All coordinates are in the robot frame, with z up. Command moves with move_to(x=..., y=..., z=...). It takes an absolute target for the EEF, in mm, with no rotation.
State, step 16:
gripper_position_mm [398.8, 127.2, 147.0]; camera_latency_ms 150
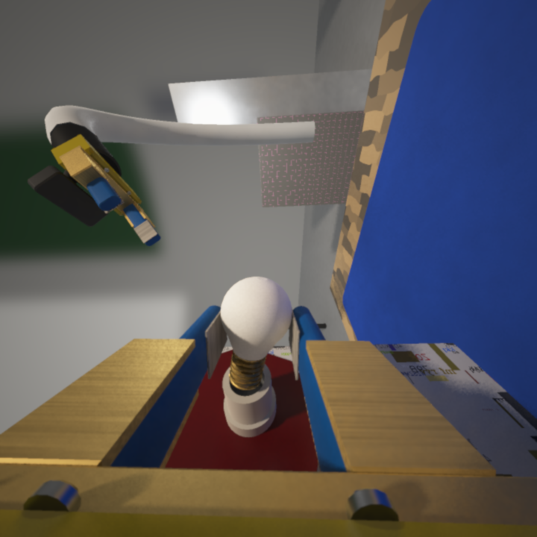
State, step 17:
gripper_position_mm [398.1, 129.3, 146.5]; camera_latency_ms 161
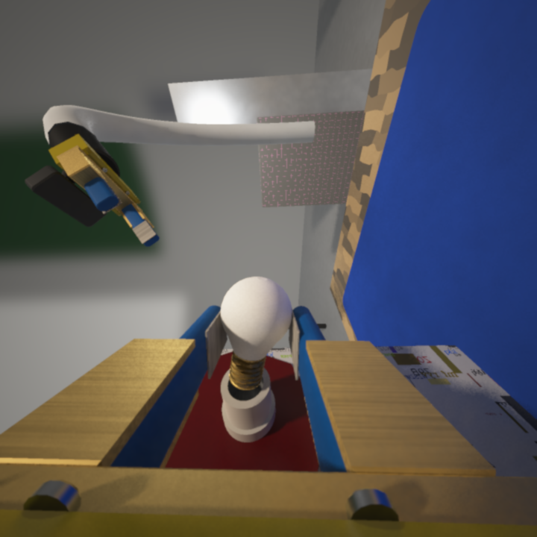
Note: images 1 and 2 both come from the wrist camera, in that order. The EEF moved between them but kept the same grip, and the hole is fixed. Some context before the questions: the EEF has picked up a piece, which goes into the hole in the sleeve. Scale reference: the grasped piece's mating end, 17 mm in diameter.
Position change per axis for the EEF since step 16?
[-0.7, 2.1, -0.5]
